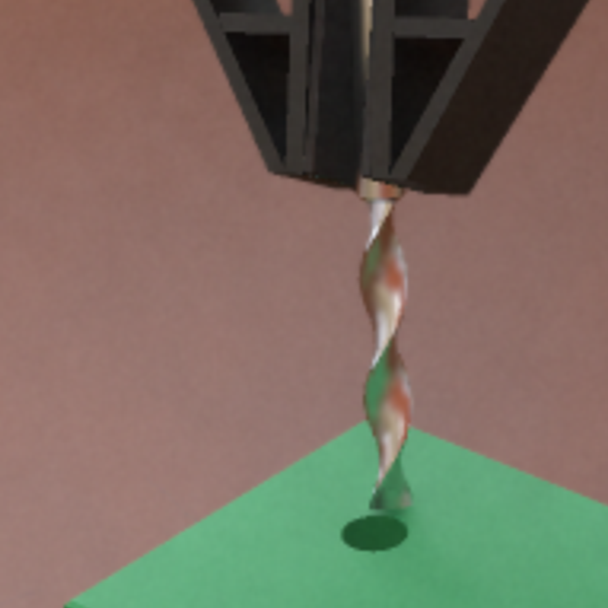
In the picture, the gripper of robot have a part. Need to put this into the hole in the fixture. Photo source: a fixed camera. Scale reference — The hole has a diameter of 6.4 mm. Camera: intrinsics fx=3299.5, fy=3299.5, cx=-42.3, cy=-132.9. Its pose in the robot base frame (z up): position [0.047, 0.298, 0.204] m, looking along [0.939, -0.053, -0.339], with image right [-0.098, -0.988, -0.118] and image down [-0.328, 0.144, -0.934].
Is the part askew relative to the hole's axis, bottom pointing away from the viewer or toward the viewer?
Toward

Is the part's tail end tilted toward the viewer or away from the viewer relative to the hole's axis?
Away

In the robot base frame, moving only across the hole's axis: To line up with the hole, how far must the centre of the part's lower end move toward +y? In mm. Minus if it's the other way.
2.5

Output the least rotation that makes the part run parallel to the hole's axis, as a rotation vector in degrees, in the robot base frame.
[-5, -15, 0]

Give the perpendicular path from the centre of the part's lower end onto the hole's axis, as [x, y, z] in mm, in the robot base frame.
[-3.5, 2.5, 0.0]

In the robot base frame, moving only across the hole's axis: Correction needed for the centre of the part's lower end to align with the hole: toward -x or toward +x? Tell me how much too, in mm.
3.5 mm -x

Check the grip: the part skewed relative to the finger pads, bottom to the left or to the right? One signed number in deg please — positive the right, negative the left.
0.0

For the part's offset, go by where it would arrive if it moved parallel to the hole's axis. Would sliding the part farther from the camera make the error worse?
Yes

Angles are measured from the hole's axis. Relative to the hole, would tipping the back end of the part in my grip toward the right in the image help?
No

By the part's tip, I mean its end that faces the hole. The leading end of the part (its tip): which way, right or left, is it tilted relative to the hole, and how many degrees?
Left, 2.8°

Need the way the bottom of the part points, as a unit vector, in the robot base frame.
[-0.25, 0.09, -0.96]
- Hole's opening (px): (374, 533)
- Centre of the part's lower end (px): (391, 505)
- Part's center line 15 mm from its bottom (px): (386, 353)
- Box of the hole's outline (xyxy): [341, 515, 408, 551]
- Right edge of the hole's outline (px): (408, 531)
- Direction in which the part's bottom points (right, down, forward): [0.05, 1.00, 0.09]
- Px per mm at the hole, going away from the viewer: 5.6
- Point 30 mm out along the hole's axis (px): (350, 253)
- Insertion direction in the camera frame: [0.12, 0.93, 0.34]
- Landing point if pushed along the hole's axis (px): (391, 510)
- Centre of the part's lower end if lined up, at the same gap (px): (374, 528)
